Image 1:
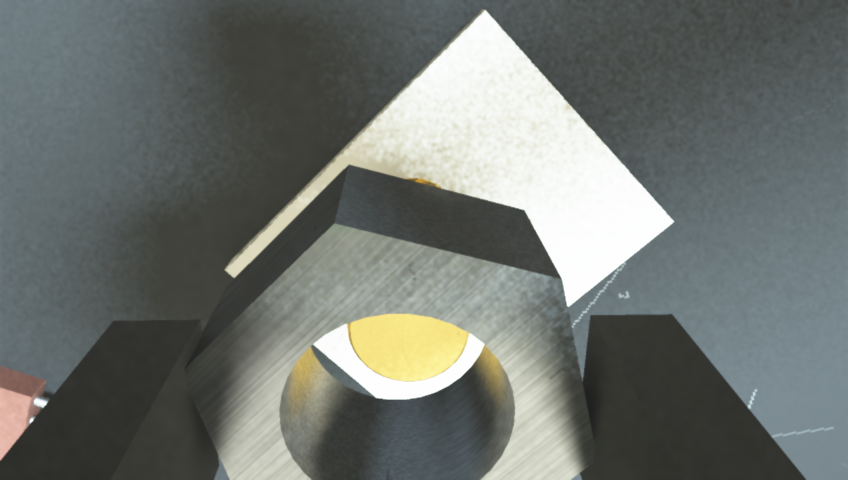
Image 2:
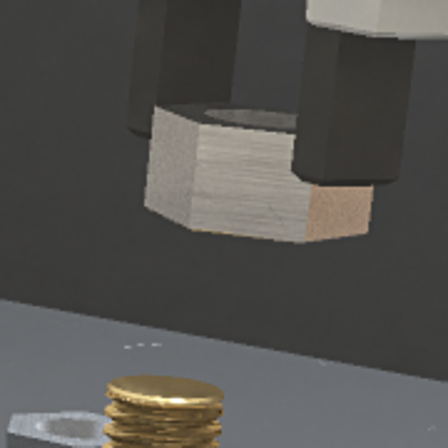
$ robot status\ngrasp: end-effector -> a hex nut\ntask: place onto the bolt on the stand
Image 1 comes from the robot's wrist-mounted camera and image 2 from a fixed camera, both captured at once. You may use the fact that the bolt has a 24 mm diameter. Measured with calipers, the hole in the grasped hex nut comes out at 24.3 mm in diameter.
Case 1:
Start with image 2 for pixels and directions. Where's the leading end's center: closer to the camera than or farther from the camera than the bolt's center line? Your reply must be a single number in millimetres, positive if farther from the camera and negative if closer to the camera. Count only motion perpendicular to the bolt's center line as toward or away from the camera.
+13

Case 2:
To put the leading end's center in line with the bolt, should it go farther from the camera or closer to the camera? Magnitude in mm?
Closer, 13 mm

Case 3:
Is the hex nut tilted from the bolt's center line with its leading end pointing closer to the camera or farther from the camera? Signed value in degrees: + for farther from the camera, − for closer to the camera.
+2

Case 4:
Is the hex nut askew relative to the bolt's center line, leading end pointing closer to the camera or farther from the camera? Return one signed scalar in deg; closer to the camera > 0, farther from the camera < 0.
-2

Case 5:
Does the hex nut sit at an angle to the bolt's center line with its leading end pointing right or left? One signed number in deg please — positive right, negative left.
-2

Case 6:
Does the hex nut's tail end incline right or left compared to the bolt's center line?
Right
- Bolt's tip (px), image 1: (408, 331)
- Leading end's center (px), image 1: (397, 321)
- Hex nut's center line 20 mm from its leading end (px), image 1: (398, 415)
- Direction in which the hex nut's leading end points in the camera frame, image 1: [-0.04, -0.37, 0.93]
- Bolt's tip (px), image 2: (165, 386)
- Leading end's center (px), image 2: (254, 221)
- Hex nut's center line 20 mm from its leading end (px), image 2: (266, 120)
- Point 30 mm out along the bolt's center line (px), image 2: (178, 234)
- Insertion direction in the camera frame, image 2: [-0.07, 0.98, 0.17]
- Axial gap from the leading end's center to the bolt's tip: 32 mm
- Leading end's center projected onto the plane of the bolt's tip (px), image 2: (241, 379)
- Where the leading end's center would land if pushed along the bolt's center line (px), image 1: (404, 233)
